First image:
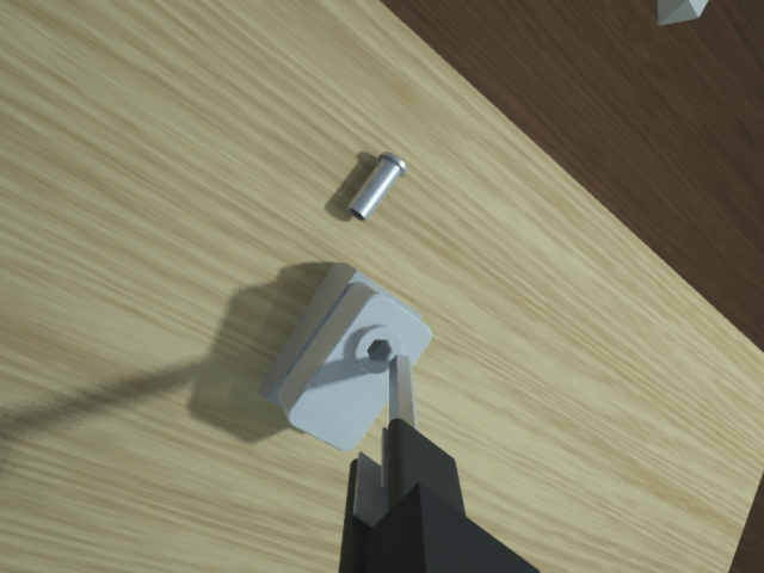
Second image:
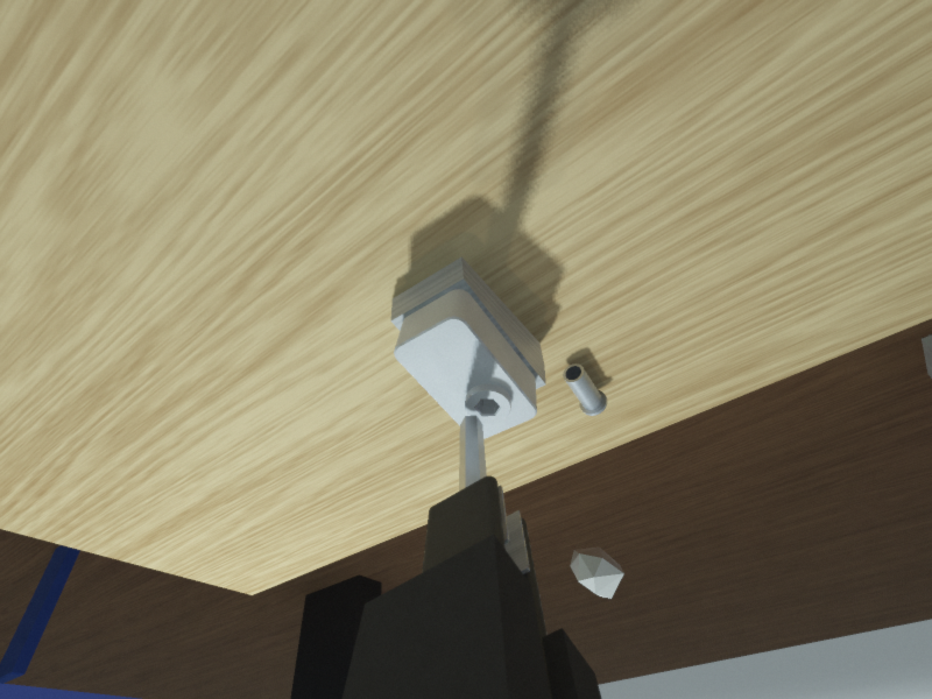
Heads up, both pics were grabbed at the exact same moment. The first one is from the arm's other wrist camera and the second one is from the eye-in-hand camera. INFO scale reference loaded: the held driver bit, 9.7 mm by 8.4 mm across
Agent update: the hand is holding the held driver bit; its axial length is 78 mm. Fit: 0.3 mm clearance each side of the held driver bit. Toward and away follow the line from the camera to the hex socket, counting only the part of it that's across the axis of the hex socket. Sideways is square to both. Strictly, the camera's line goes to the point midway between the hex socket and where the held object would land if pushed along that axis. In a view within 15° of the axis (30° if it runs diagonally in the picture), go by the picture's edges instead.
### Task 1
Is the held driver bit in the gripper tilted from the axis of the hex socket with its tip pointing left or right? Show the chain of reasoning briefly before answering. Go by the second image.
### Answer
Tip at (471, 424)
30 mm back along its center line: (472, 457)
If it were straight, that would be at (466, 479)
The difference has a component of 4.7 px right
At about 2.62 px/mm, that's 4.7 / 2.62 = 1.8 mm
Its tail end leans asin(1.8 / 30) = 3° that way, so its tip points left
Final answer: Left
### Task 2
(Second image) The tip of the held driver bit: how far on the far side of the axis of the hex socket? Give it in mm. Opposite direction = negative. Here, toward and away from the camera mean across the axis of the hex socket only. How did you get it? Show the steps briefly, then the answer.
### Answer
The second image: tip at (471, 424), hex socket at (487, 407)
The first image: tip at (400, 363), hex socket at (379, 351)
Let g be the gap along the axis, d the offset away from the second image's camera, and s the offset to the right in the second image
s ≈ -6.6 mm
In the second image it looks 7.5 mm out along the axis: 0.69 g + 0.73 d + 0.02 s = 7.5
In the first image it looks 2.6 mm across the axis (right is positive): 0.9 d + 0.43 s = 2.6
Solving: g = 4.7 mm, d = 6.0 mm
Final answer: 6.0
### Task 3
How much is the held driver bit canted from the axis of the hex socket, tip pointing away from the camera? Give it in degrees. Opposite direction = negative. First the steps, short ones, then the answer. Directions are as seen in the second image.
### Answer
If it were straight, the held driver bit would be seen about 45° from end-on
It's seen about 25° from end-on
Its tail end leans 45 - 25 = 20° towards the camera, so its tip points away from the camera
Final answer: 20
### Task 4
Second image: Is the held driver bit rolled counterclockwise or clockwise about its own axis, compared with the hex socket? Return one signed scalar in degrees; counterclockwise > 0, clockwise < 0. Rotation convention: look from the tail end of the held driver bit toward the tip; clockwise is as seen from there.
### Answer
-2
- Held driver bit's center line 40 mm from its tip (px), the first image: (403, 414)
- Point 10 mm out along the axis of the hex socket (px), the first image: (388, 360)
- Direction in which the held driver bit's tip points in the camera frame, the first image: [0.00, -0.29, 0.96]
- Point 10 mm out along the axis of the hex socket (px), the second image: (486, 424)
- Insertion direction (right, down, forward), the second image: [0.07, -0.60, 0.80]
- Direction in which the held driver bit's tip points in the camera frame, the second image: [0.00, -0.29, 0.96]
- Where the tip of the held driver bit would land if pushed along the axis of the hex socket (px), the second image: (471, 416)
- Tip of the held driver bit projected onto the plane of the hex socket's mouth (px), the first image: (396, 359)
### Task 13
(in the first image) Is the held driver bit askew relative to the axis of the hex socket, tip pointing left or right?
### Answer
Right
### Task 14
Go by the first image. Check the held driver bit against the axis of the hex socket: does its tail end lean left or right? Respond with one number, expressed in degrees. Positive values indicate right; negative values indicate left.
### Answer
-17
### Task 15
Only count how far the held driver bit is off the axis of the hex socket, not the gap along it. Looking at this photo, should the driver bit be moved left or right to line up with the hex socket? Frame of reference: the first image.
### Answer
It should be moved left.
